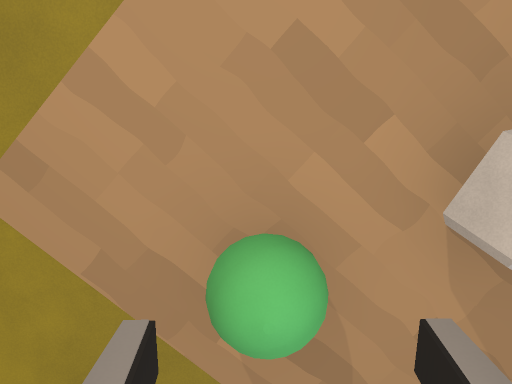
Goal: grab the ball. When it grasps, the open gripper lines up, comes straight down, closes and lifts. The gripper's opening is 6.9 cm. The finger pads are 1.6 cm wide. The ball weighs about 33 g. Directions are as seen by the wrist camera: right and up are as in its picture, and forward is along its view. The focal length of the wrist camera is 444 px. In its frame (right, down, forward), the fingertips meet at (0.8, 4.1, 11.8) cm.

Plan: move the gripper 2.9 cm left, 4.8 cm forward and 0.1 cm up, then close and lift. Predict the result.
A finger hits the ball on the way in.

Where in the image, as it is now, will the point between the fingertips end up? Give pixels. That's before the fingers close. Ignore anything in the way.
(202, 299)
